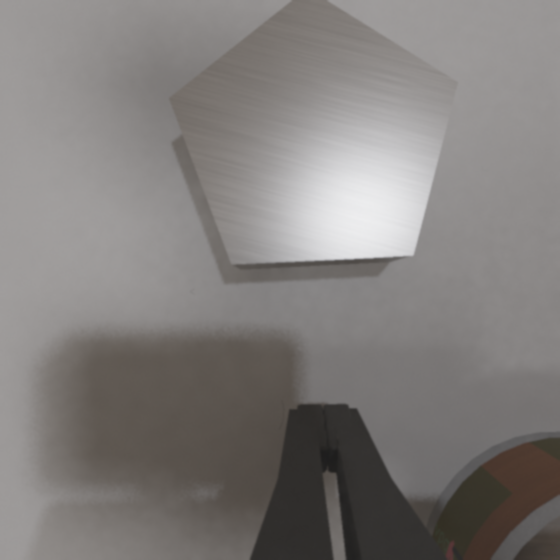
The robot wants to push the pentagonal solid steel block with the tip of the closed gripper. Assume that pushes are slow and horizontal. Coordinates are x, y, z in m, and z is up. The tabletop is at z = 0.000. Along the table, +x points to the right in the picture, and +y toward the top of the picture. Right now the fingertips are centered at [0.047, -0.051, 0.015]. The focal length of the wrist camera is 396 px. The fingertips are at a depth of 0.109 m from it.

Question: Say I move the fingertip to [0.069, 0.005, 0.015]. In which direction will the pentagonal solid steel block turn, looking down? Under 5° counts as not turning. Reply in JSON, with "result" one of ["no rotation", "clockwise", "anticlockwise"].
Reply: {"result": "anticlockwise"}
